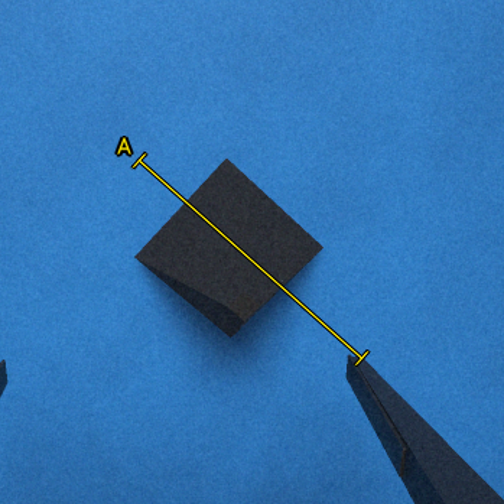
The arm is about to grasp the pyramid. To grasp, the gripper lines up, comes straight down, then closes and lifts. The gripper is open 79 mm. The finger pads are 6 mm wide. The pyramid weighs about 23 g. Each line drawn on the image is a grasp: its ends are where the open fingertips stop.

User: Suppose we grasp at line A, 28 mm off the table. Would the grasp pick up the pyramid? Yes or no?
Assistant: Yes
